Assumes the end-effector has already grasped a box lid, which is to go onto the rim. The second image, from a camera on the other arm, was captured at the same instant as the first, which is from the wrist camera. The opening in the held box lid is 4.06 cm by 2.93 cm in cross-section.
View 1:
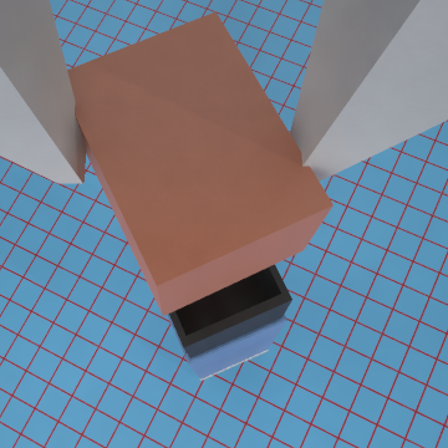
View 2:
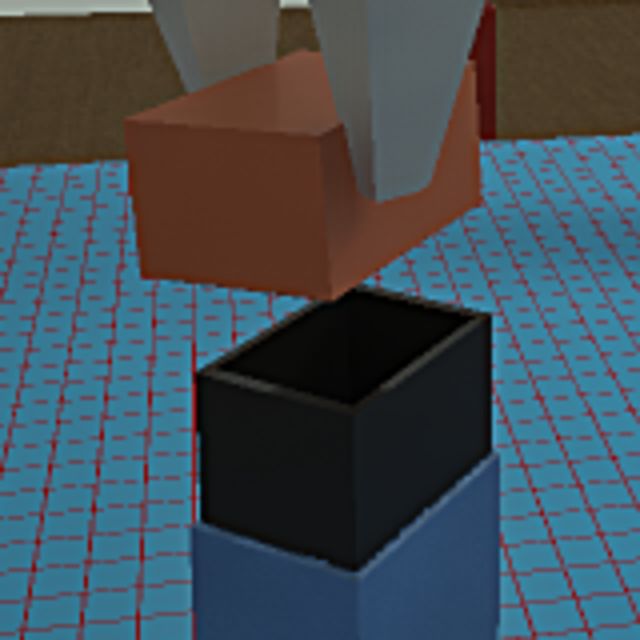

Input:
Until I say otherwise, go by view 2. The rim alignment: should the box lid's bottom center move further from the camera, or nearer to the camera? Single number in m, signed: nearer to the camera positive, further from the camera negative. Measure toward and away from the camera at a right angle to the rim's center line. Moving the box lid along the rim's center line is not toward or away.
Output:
-0.0055

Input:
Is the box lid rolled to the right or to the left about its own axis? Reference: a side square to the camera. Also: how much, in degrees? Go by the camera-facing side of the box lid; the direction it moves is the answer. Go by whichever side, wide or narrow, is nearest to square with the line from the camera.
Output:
left, 35 degrees

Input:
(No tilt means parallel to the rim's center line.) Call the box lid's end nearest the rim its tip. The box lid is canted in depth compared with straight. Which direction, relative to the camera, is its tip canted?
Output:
Toward the camera

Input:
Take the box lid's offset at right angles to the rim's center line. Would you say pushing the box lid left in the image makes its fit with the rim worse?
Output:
Yes

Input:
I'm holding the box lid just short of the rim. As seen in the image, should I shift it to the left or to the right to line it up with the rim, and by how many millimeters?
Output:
To the right, 4.1 mm

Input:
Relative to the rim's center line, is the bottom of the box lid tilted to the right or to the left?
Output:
right

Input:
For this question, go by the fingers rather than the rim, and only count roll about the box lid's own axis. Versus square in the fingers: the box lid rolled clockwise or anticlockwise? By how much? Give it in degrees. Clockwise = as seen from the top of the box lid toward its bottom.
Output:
anticlockwise, 26 degrees

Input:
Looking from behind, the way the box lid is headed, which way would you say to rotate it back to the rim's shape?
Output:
Clockwise.

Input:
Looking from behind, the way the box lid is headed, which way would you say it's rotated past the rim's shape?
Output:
Counterclockwise.
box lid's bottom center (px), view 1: [188, 195]
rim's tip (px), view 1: [204, 250]
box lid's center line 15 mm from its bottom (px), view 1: [188, 160]
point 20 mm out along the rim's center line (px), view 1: [200, 222]
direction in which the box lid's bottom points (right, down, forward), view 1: [0.00, 0.29, 0.96]
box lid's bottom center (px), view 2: [321, 238]
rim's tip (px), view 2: [350, 341]
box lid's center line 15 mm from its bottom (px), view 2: [312, 141]
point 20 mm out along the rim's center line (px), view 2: [348, 219]
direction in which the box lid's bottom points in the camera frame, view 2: [0.05, 0.98, 0.21]
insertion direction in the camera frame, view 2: [-0.02, 0.97, 0.25]
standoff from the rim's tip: 0.0192 m
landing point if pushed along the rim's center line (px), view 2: [323, 358]
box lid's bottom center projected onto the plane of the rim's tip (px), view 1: [193, 226]
